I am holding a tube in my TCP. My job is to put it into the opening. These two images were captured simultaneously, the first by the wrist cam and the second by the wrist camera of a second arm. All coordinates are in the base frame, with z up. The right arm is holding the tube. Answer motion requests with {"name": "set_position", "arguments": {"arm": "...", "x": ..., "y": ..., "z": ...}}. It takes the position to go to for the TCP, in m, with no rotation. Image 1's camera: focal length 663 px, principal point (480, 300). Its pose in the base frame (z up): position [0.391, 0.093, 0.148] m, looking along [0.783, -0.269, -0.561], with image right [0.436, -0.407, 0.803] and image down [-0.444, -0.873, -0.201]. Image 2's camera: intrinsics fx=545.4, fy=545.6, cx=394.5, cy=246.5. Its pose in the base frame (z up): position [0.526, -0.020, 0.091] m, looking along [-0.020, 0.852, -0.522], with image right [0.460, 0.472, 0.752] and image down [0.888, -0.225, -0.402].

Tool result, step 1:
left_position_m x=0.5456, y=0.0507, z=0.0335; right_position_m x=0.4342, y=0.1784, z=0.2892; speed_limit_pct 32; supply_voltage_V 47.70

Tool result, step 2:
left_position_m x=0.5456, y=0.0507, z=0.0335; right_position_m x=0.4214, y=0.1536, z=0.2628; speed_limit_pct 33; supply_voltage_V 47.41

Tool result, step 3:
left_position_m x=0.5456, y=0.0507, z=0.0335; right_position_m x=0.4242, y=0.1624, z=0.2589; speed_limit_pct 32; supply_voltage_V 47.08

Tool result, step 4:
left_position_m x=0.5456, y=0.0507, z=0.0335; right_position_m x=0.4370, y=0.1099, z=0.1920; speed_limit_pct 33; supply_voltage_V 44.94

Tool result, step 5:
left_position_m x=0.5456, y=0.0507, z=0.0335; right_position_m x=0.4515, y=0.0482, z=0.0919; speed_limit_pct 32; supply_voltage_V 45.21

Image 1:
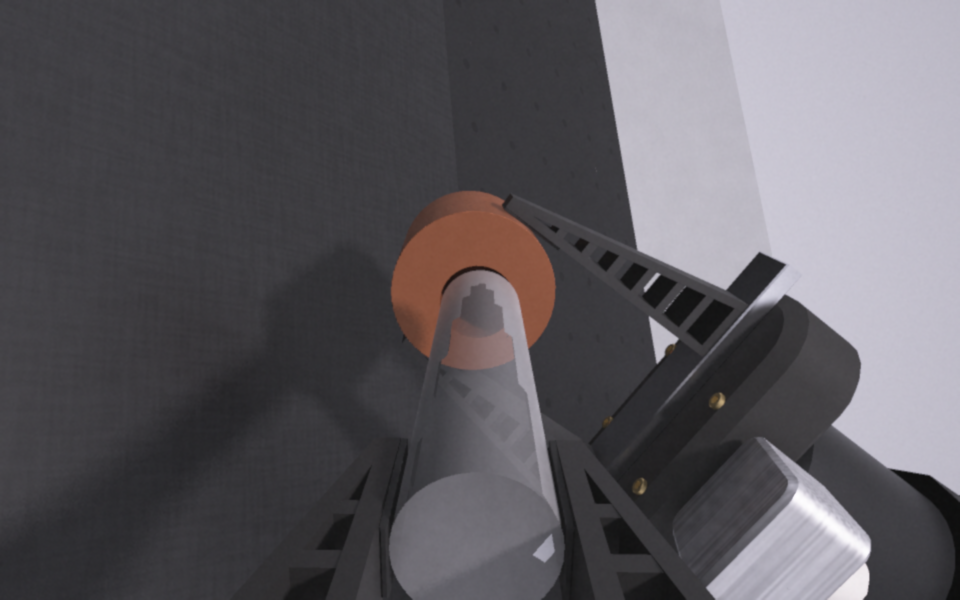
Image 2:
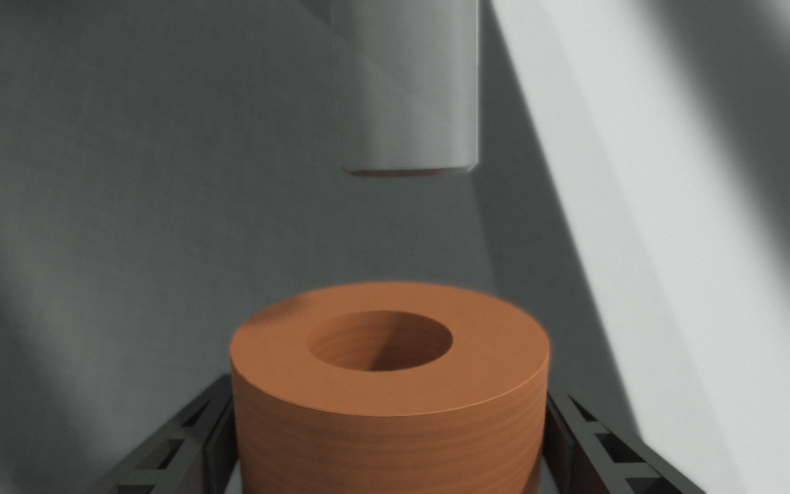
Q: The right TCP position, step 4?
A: x=0.4370, y=0.1099, z=0.1920

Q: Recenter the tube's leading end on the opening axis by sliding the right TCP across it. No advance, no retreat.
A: {"name": "set_position", "arguments": {"arm": "right", "x": 0.4504, "y": 0.0431, "z": 0.0902}}
